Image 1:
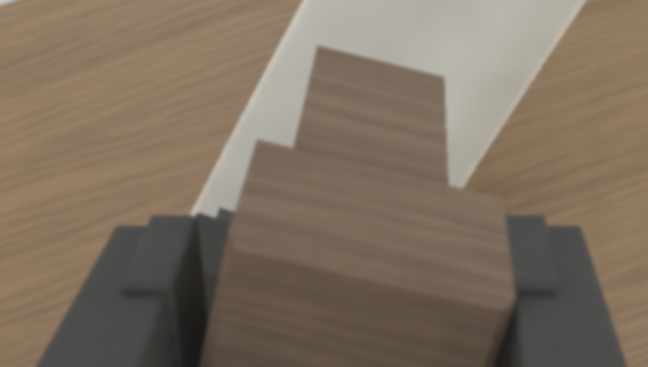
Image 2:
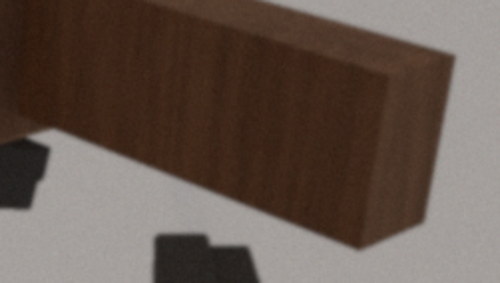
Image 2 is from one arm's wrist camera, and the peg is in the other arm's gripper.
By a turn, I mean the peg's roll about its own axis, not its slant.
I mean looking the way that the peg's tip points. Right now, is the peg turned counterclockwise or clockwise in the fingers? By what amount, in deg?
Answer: Clockwise, 15°

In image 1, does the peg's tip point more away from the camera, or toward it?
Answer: Away

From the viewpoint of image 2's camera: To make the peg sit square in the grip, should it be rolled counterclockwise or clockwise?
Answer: Clockwise
